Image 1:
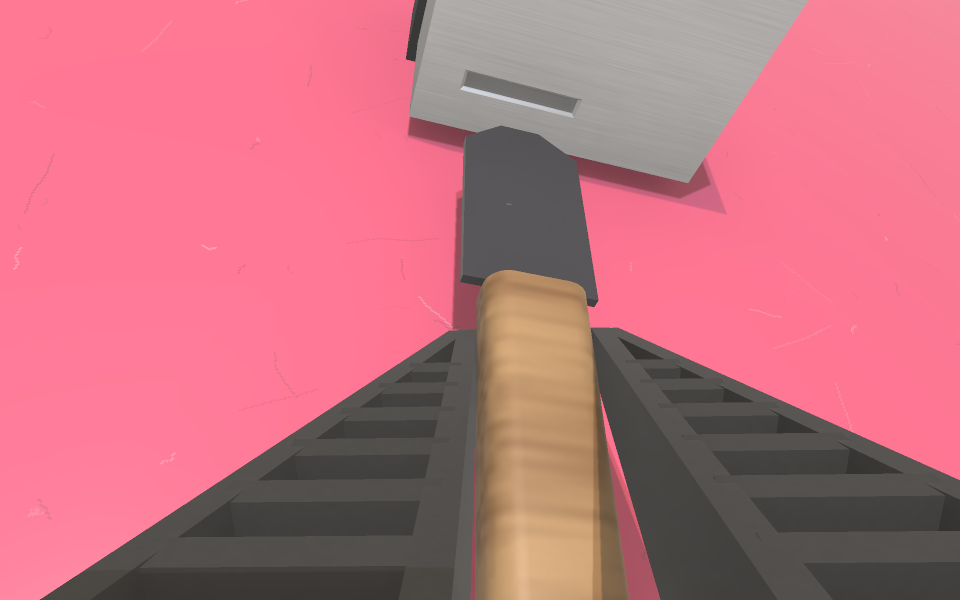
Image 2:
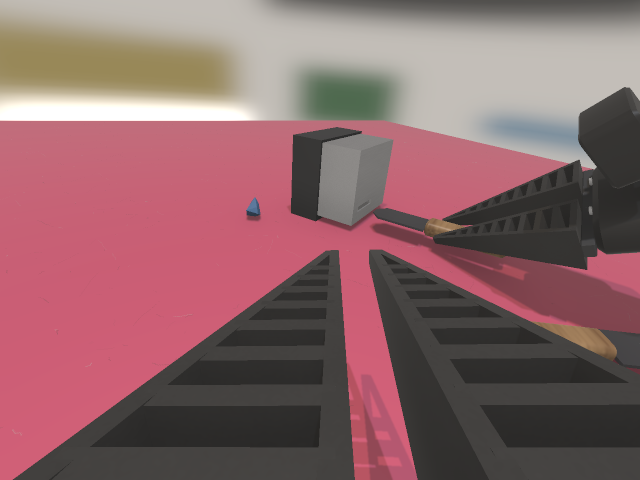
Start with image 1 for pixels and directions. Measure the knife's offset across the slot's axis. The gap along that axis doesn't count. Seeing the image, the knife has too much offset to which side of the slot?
The left
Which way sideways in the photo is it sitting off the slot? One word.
left
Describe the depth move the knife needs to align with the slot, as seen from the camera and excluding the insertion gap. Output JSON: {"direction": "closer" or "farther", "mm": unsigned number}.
{"direction": "closer", "mm": 2}
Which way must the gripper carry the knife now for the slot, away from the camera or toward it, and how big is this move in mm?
Toward the camera, 2 mm.
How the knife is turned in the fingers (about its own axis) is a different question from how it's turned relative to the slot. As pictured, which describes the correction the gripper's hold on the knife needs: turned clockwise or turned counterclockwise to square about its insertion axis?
It needs to be turned counterclockwise.
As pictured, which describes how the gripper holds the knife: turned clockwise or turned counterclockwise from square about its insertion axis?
It's held turned clockwise from square.
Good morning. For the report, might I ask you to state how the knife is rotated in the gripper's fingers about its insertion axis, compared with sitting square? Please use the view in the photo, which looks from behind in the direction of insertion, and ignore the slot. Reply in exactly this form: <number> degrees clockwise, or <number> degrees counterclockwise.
17 degrees clockwise
